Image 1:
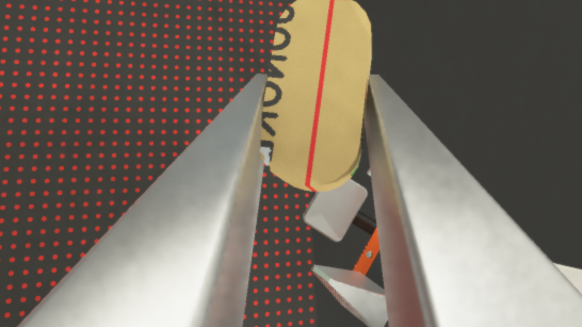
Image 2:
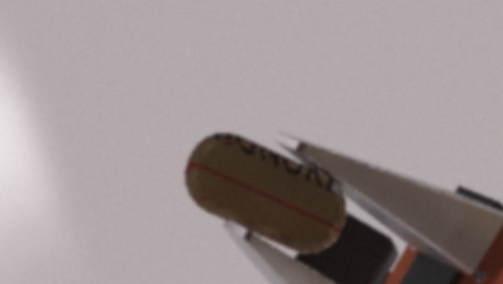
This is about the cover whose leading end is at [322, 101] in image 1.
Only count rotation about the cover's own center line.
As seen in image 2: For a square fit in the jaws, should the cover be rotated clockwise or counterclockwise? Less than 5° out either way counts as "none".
clockwise

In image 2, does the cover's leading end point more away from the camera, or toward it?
toward

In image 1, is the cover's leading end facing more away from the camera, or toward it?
away

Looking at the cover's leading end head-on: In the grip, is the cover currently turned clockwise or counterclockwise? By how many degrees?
7.0° counterclockwise

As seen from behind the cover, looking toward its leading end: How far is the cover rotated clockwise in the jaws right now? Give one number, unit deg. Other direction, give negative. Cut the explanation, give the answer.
7.0
